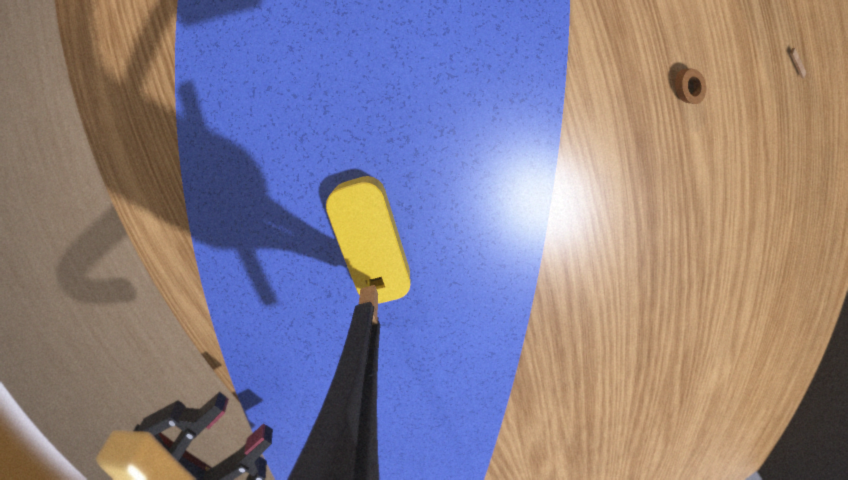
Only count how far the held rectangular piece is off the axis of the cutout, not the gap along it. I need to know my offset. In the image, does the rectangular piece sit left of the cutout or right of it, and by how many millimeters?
Left of it, 2.4 mm
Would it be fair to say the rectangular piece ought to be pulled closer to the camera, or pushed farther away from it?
pulled
